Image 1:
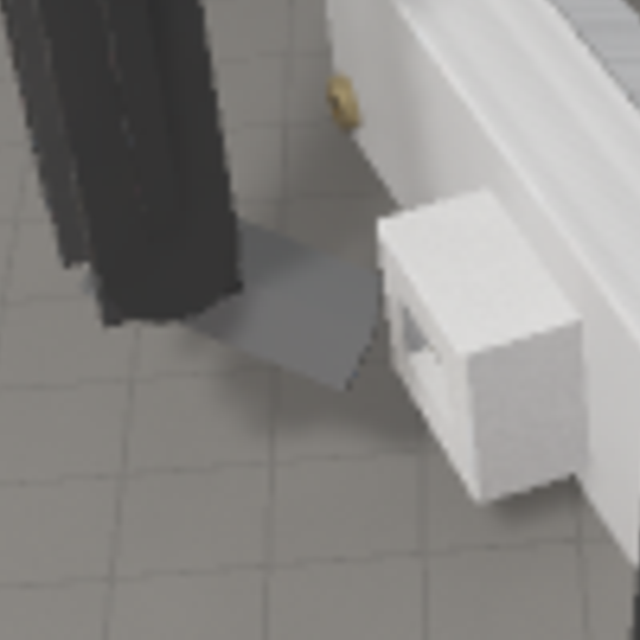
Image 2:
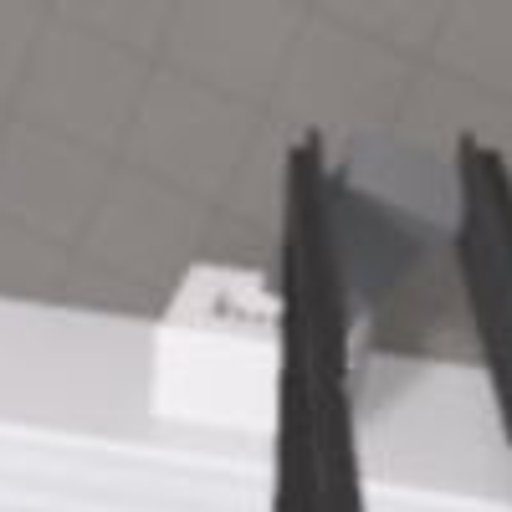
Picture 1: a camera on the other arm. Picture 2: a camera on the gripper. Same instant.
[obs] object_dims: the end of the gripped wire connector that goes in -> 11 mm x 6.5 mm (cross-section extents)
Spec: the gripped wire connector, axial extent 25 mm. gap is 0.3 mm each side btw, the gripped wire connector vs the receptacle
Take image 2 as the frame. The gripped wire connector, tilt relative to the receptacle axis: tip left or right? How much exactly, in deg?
21 degrees left
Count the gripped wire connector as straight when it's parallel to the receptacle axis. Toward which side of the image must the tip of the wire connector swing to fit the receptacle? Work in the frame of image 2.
Right
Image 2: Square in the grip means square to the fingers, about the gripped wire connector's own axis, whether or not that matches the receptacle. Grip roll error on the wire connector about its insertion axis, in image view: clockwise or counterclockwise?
clockwise
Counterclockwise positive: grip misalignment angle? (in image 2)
-14°
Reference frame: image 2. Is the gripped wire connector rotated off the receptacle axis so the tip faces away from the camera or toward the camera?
away
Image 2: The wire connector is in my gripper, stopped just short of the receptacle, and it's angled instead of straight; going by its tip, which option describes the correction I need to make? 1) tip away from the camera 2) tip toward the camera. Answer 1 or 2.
2
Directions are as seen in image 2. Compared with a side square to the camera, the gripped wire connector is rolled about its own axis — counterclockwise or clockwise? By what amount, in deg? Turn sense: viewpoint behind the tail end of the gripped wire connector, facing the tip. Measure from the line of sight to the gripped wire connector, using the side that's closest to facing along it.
24 degrees counterclockwise
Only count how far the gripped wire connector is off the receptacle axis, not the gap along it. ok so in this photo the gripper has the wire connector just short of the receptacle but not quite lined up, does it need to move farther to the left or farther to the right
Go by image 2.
farther to the left
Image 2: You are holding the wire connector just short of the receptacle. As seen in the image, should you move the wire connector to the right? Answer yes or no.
No
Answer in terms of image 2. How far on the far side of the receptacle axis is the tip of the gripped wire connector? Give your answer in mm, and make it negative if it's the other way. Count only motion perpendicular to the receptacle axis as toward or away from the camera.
-1.8
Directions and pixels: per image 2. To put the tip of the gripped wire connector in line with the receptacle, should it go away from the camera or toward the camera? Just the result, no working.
away
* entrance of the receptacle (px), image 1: (425,361)
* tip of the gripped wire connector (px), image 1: (366,334)
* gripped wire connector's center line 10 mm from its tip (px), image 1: (262,291)
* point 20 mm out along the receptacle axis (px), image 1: (209,428)
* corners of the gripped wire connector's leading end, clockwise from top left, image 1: (385,278), (375,333), (346,392), (357,336)
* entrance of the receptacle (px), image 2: (268,307)
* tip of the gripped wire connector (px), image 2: (310,287)
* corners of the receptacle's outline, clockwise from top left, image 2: (224,286), (324,300), (313,329), (210,314)
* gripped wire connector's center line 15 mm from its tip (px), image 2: (367,226)
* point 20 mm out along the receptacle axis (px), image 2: (277,143)
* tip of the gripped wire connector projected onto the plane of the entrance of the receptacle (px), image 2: (308,317)
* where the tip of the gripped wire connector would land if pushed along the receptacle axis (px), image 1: (405,322)
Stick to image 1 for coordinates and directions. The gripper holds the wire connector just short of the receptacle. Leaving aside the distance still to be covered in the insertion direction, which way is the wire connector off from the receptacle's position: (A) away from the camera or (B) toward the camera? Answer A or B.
A
